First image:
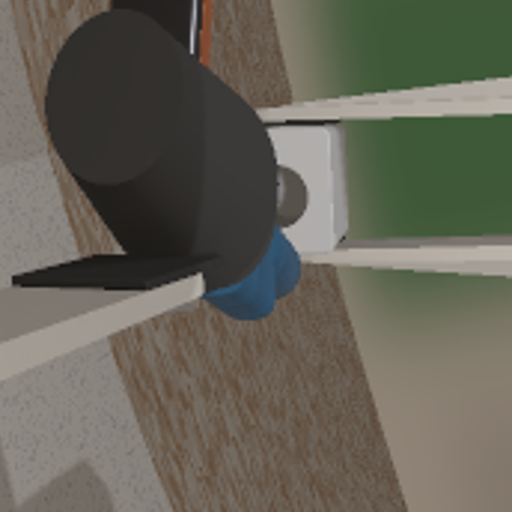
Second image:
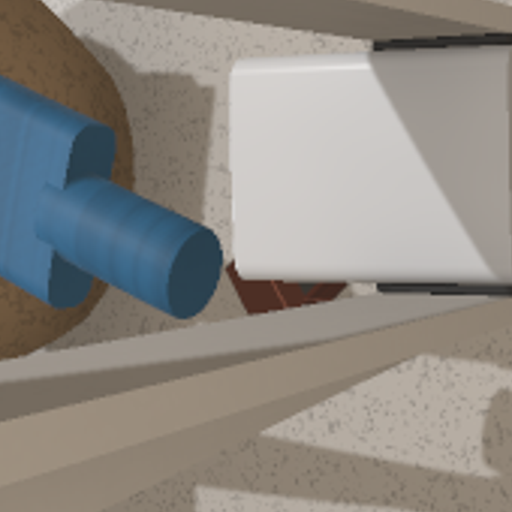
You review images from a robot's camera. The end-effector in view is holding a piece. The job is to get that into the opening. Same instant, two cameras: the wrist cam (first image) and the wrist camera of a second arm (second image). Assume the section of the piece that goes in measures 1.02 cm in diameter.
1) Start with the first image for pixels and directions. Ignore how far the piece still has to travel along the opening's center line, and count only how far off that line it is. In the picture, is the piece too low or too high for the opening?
It's too low in the picture.

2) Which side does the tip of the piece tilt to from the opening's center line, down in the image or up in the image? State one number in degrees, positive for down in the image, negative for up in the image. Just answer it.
18

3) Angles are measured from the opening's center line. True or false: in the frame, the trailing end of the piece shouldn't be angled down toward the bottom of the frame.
False

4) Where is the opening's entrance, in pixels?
(277,196)

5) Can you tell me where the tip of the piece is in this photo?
(269,268)

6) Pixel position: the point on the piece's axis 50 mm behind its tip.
(197,190)

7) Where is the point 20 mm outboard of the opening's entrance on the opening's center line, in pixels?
(258,207)

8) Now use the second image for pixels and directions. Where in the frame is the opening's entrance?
(279,175)

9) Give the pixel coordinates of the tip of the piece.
(195,274)

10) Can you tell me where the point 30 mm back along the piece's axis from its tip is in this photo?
(19,185)

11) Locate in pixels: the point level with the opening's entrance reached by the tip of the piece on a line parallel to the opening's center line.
(284,276)

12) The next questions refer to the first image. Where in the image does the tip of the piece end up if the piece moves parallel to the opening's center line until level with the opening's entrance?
(279,258)
